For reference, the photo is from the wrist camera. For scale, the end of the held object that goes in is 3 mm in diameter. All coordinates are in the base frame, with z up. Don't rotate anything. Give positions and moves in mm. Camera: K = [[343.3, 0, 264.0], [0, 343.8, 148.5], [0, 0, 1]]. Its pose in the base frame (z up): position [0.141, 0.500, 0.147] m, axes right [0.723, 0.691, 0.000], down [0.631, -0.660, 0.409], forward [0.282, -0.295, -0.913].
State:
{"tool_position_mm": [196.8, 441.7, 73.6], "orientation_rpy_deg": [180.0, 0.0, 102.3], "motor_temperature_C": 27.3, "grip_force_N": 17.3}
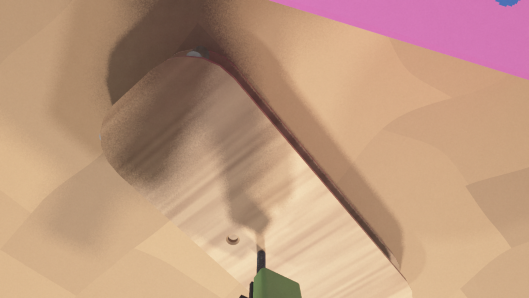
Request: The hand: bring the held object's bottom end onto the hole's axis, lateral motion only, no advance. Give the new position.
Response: [186.0, 439.4, 73.6]
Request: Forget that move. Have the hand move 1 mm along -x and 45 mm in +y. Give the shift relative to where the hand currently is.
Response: [-1.0, 45.0, 0.0]
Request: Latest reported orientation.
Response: [180.0, 0.0, 102.3]
